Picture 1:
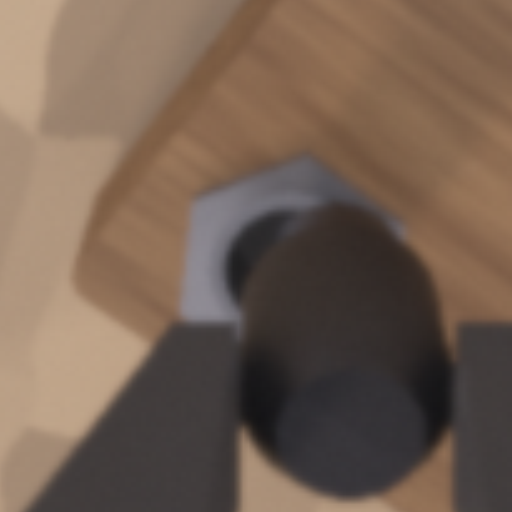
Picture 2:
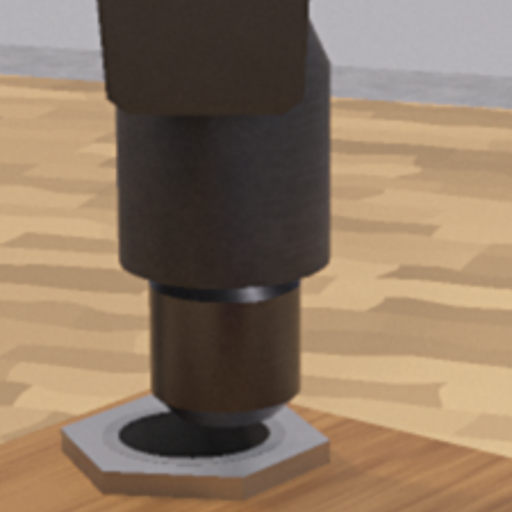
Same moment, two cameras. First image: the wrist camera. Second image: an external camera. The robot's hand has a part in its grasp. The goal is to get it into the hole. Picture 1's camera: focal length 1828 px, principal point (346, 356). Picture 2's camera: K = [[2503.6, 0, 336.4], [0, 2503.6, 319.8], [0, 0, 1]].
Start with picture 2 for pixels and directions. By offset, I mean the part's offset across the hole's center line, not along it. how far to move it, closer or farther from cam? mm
farther, 4.6 mm

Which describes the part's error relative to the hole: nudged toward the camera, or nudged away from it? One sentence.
It's nudged toward the camera.

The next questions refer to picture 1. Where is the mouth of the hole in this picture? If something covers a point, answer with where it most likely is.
(291, 271)

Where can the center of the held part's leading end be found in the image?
(336, 258)

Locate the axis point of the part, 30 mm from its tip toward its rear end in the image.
(347, 391)

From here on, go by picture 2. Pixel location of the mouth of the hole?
(194, 433)

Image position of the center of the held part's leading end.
(226, 408)

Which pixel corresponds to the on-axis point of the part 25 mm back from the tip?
(223, 136)

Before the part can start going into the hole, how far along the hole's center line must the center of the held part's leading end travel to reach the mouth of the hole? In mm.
3.9 mm

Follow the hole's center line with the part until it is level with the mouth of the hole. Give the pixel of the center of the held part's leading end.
(226, 450)

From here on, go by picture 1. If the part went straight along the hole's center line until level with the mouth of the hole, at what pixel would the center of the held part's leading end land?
(335, 243)
